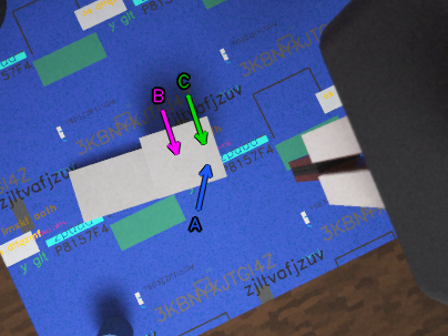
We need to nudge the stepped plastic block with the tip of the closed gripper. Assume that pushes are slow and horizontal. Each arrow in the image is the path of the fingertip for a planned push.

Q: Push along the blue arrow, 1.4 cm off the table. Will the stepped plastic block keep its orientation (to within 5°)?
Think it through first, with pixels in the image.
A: The push goes from [198, 208] to [207, 166].
In the image, it goes mostly up.
The center of mass is at [169, 165].
The push's line passes right of the center of mass.
Pushing up, right of the center of mass, turns it counterclockwise.
Answer: No.
